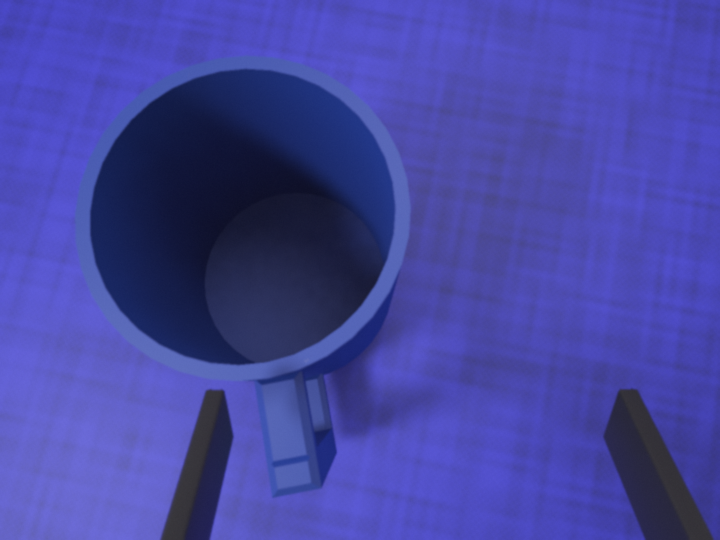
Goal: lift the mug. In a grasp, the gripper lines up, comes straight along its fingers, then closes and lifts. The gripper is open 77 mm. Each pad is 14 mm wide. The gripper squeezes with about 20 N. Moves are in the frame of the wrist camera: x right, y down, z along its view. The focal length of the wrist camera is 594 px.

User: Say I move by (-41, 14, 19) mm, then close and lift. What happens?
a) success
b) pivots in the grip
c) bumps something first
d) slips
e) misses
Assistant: d

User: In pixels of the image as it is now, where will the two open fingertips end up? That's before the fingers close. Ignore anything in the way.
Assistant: (72, 450) and (398, 450)

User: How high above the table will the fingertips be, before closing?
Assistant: 94 mm

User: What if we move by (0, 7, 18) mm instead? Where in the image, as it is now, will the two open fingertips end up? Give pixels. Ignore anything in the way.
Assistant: (246, 424) and (577, 424)

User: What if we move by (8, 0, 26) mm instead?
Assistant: (284, 386) and (596, 386)

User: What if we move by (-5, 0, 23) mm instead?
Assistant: (229, 389) and (548, 388)
